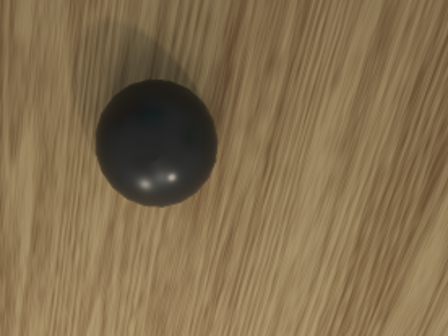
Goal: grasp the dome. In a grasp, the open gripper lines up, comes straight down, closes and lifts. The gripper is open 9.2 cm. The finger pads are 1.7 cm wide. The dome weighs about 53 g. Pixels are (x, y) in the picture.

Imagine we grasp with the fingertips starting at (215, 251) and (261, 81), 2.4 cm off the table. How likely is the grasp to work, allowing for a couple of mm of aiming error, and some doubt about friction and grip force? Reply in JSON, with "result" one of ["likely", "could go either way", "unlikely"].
{"result": "unlikely"}
